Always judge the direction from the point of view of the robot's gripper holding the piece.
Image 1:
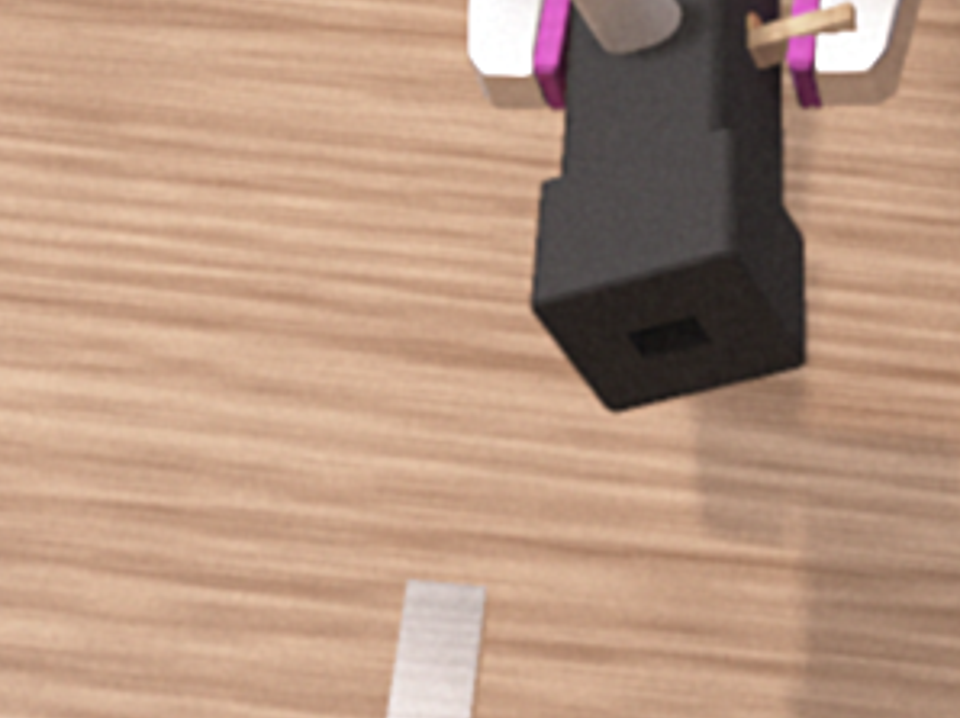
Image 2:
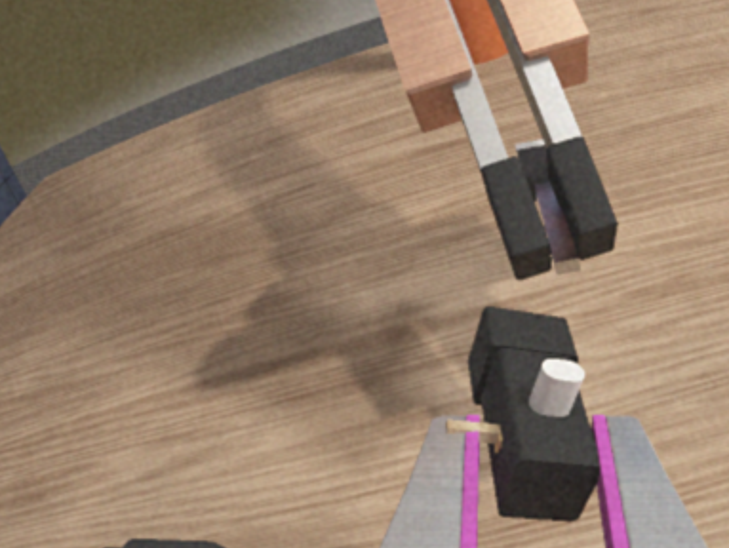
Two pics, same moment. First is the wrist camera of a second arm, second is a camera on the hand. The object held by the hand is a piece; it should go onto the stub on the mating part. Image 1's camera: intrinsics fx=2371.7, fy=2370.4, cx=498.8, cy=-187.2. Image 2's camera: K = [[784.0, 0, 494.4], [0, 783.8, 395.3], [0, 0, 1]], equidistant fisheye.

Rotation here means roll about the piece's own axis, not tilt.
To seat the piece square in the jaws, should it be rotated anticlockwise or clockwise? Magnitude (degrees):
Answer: 15° anticlockwise
